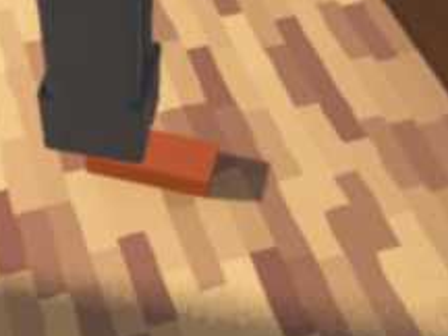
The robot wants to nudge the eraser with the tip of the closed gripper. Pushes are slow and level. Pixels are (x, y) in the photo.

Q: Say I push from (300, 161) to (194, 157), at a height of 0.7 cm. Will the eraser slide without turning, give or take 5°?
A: Yes.
